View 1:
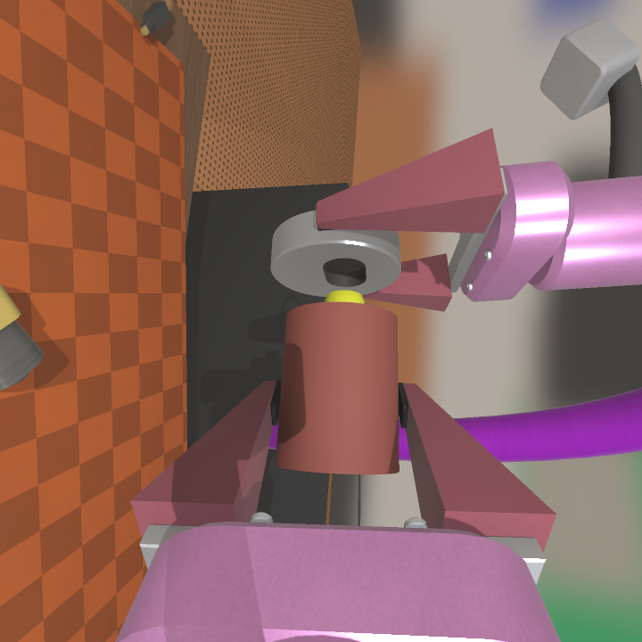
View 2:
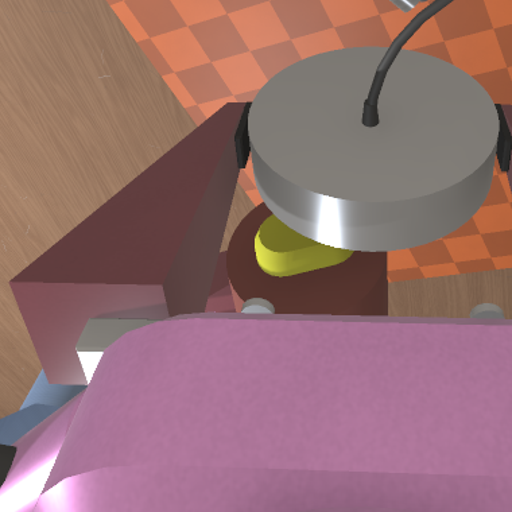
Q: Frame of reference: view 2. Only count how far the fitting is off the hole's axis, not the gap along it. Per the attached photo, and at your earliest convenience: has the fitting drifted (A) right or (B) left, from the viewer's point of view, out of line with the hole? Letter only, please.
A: B
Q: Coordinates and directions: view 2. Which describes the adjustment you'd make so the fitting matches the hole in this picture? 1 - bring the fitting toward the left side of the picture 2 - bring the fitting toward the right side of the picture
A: 2
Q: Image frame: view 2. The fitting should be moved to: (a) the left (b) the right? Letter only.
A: b
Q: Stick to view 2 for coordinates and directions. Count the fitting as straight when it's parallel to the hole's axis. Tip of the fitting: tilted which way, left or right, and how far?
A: 2° to the left
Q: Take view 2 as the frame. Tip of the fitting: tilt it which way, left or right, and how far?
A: 2° to the right
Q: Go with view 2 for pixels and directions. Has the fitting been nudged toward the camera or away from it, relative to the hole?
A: Away from it
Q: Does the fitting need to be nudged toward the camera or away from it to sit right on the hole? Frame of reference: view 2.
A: Toward it
